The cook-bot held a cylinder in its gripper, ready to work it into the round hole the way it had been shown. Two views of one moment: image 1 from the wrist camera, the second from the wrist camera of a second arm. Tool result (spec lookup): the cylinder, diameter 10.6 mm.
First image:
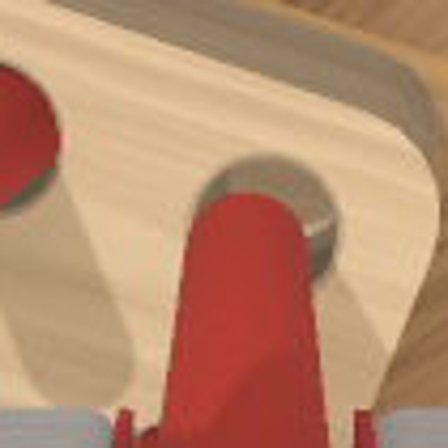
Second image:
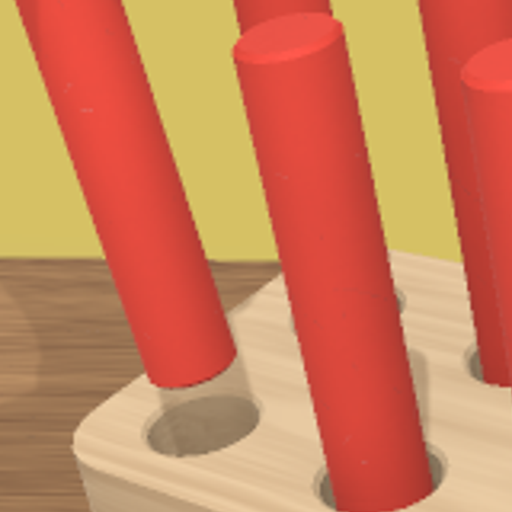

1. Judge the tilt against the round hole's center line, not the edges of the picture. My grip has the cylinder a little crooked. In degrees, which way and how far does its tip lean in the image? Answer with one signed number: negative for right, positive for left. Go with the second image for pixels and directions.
-4°
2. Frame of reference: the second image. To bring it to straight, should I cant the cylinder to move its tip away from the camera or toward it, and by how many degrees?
Tip away from the camera, 6°
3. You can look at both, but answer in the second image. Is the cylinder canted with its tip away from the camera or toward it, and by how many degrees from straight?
Tip toward the camera, 6°
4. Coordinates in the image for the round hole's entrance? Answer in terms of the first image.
(262,234)
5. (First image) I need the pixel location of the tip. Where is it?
(245,251)
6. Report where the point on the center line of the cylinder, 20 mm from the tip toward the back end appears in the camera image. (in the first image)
(244,324)
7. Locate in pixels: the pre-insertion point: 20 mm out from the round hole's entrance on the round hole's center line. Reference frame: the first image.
(237,288)
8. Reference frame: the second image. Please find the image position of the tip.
(194,369)
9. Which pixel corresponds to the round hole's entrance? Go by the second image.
(202,421)
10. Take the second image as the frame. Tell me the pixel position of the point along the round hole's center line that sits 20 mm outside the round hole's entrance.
(161,269)
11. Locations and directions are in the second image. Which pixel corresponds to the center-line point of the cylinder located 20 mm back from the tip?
(139,209)
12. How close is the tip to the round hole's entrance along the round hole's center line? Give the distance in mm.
7 mm
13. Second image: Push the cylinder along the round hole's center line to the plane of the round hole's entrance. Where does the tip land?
(207,421)
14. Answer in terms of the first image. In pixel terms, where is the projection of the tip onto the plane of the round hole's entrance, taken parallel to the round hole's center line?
(254,234)
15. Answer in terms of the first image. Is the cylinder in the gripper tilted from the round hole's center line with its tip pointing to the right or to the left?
left
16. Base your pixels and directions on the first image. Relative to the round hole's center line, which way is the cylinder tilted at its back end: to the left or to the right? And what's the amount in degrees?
6° right
